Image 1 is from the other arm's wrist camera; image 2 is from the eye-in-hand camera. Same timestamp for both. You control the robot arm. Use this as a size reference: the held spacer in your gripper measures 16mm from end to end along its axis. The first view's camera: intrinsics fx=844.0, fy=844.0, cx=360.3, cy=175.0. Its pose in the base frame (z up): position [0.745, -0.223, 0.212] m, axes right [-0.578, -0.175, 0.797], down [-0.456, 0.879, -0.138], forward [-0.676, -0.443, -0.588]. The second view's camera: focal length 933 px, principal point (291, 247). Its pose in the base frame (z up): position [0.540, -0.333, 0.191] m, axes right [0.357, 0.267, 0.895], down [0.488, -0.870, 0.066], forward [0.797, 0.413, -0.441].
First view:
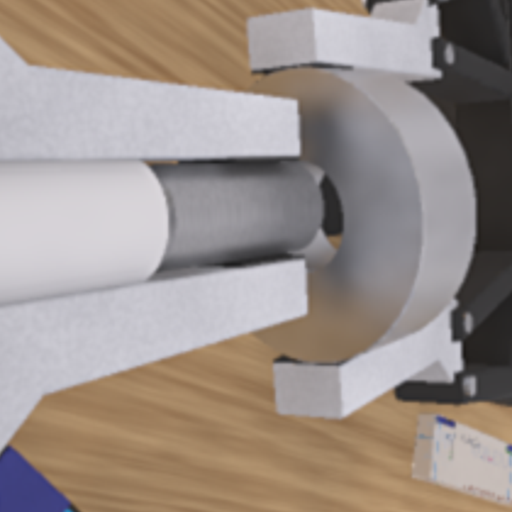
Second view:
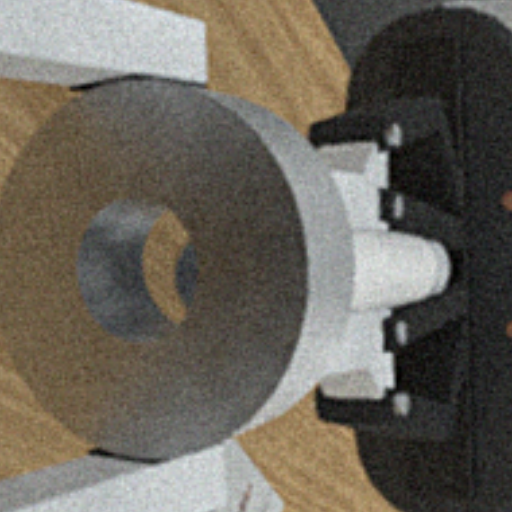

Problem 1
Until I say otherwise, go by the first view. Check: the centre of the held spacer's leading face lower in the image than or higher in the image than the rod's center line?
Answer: Lower

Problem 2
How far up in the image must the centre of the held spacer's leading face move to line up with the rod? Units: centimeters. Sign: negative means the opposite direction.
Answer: 0.19

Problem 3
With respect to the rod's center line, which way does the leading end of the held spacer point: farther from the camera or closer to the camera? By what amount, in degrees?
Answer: 0.2° farther

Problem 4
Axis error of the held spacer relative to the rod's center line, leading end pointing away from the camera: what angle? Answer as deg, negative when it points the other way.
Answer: 0.2

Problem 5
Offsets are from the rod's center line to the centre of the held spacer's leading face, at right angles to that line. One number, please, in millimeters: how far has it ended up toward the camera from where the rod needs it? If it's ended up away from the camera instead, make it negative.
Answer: -0.9 mm

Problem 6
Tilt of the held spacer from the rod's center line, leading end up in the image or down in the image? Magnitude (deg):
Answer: 2.4° down

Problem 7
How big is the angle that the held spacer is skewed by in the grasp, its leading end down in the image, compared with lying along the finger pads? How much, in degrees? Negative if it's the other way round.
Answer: 0.0
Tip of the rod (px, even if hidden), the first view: (295, 206)
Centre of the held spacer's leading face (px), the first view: (299, 216)
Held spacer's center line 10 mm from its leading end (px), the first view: (335, 210)
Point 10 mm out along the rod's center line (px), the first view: (331, 203)
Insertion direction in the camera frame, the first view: [-0.60, 0.03, -0.80]
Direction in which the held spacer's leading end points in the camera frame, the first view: [-0.60, 0.07, -0.80]
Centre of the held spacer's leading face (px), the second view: (197, 264)
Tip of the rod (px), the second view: (207, 276)
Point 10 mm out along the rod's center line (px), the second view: (172, 277)
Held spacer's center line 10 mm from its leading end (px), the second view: (160, 267)
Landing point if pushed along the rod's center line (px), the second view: (203, 264)
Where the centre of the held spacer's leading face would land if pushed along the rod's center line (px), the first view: (292, 217)

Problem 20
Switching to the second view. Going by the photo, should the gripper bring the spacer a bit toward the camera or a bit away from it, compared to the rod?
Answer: A bit toward the camera, 0.8 mm.
